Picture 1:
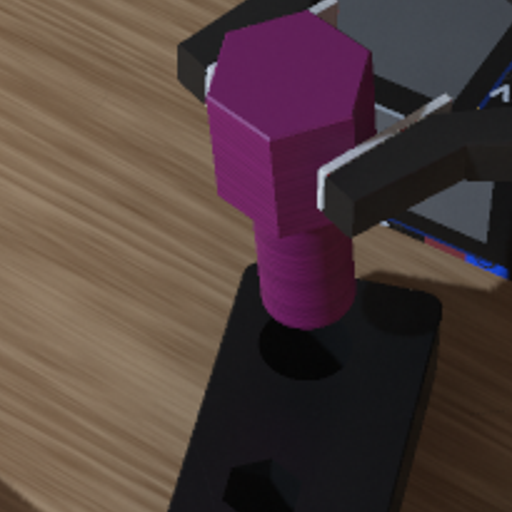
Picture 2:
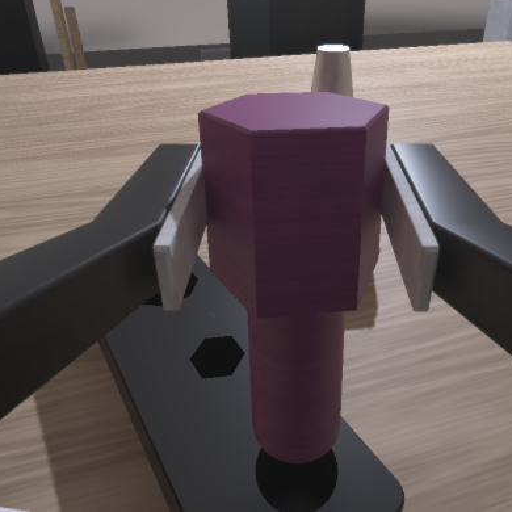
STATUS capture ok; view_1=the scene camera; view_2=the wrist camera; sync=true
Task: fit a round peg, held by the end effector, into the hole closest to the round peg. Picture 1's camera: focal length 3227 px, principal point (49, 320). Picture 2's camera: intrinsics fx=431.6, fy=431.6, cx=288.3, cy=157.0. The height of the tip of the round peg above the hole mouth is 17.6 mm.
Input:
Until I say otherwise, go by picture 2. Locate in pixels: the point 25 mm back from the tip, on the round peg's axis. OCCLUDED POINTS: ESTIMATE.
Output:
(296, 326)
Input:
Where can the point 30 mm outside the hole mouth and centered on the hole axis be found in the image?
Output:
(296, 381)
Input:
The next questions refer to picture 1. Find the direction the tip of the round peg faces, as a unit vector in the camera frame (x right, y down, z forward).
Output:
[0.12, 0.57, 0.81]
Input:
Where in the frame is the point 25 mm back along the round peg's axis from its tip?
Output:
(301, 217)
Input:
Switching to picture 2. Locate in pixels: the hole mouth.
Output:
(296, 467)
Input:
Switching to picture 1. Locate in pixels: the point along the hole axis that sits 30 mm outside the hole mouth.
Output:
(310, 251)
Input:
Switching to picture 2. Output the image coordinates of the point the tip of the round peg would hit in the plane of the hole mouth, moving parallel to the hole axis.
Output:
(296, 467)
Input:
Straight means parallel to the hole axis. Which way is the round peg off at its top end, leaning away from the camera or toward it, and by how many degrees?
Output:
Away from the camera, 6°
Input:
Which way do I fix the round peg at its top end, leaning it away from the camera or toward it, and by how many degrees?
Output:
Toward the camera, 6°
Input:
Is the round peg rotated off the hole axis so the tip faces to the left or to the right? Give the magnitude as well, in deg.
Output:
0 degrees
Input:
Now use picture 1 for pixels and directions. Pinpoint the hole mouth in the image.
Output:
(305, 344)
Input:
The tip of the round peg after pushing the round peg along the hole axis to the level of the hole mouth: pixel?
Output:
(305, 344)
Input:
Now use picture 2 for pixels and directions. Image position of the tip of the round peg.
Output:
(296, 419)
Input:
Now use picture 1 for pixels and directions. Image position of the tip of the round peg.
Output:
(308, 290)
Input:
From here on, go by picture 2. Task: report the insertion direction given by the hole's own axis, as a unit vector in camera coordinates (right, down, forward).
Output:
[0.01, 0.90, 0.43]
